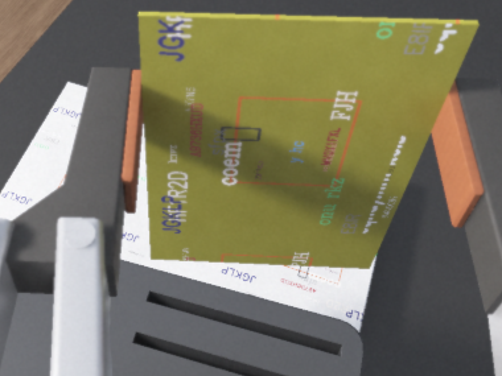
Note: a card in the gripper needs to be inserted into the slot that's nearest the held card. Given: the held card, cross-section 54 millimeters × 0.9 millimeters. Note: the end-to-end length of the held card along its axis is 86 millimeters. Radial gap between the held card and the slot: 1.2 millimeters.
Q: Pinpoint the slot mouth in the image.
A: (242, 322)

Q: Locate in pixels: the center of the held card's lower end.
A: (258, 263)

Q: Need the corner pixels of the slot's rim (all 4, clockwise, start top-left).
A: (149, 290), (342, 344), (340, 355), (146, 300)

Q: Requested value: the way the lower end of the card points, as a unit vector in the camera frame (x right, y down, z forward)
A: [0.02, 0.64, 0.77]

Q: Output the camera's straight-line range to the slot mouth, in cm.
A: 22.6 cm

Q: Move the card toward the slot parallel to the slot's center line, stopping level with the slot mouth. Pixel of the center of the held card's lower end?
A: (247, 322)

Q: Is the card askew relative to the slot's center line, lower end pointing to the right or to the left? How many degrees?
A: 0°

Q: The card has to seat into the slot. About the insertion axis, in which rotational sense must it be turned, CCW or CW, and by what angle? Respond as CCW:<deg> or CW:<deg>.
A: CW:14

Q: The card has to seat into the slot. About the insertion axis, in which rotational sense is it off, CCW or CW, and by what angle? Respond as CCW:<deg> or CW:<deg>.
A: CCW:14

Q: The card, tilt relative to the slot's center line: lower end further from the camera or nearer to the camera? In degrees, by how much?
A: 0°
